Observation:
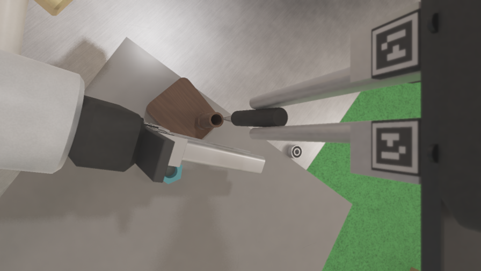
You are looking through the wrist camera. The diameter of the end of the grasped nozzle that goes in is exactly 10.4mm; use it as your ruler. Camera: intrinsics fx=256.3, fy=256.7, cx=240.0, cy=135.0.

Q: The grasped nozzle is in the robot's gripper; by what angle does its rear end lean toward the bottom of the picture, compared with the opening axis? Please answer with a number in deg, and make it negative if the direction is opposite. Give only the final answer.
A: 2
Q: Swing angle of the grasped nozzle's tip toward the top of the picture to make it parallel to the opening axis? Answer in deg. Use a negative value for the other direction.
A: -2
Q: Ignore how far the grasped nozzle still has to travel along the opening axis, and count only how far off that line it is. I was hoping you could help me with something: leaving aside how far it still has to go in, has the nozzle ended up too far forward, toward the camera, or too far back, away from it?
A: back
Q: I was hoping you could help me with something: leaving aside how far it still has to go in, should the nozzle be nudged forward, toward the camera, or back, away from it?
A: forward
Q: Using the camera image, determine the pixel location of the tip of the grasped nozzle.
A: (223, 118)
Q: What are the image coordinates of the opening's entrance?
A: (216, 119)
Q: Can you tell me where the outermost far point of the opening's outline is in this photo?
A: (221, 119)
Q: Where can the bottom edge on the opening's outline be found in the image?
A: (217, 125)
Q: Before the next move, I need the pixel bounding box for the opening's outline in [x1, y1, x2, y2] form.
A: [210, 114, 221, 125]
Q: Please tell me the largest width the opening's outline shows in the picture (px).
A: 11 px
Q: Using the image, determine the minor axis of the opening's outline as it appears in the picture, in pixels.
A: 11 px
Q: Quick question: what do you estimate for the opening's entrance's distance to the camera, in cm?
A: 25.1 cm
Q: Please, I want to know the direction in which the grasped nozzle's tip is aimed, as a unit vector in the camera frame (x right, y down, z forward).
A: [-0.43, -0.05, 0.90]
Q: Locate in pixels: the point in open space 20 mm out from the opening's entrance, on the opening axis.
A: (223, 118)
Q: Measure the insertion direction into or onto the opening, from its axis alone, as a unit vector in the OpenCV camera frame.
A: [-0.41, -0.02, 0.91]
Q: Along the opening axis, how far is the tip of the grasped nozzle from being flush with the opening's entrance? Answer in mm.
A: Unclear from this far: roughly 0 to 5 mm. A closer look would help.
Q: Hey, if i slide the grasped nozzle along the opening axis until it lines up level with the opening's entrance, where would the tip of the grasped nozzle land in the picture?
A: (223, 118)
